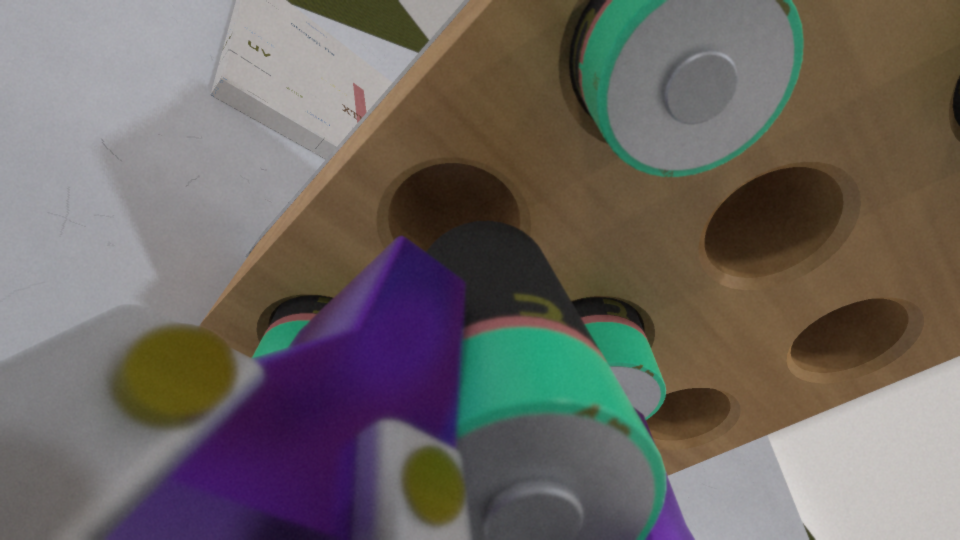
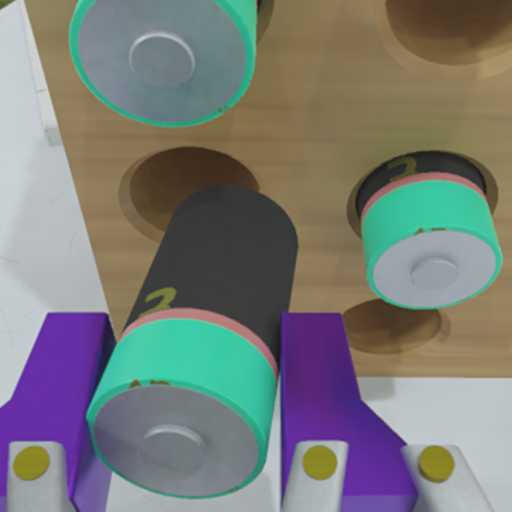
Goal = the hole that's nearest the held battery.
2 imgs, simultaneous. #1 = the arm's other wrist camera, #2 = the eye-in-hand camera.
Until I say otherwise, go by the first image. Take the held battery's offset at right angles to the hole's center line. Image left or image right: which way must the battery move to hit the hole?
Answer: Image left

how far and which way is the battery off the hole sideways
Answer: 6.3 mm right

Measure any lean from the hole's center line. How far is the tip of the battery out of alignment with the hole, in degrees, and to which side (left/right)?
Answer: 4 degrees, left

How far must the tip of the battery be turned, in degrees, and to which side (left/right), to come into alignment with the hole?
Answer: 4 degrees, right

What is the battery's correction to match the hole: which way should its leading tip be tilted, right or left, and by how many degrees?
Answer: Right, 4 degrees

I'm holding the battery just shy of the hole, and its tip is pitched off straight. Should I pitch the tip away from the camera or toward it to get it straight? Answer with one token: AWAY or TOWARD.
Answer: TOWARD

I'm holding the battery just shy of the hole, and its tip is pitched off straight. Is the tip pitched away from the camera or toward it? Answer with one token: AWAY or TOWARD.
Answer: AWAY

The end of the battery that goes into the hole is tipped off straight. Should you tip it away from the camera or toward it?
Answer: toward

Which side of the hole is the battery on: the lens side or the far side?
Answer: the far side
